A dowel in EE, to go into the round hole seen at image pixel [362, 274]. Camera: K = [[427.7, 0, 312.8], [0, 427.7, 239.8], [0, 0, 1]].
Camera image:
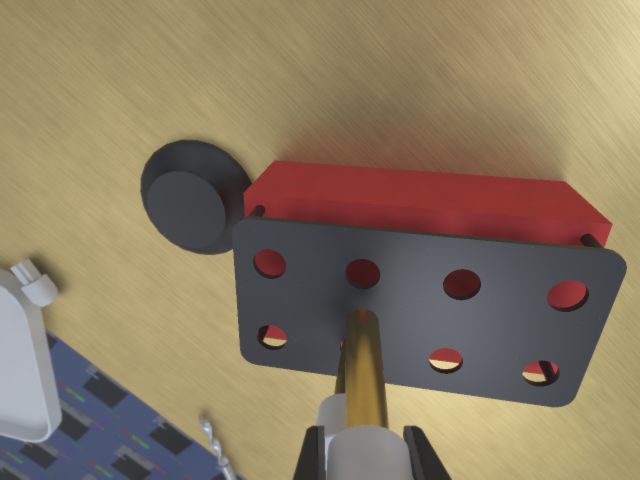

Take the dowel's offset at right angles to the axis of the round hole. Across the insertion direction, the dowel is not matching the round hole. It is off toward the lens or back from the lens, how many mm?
Back from the lens, 14.6 mm.

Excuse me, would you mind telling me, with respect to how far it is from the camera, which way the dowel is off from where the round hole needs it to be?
Too far from the camera

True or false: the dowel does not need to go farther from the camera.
True

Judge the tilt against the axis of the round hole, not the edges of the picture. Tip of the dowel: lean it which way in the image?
Right

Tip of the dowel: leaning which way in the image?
Left

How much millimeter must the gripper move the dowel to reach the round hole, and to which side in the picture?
2.2 mm to the left

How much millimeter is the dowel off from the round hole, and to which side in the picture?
2.2 mm to the right
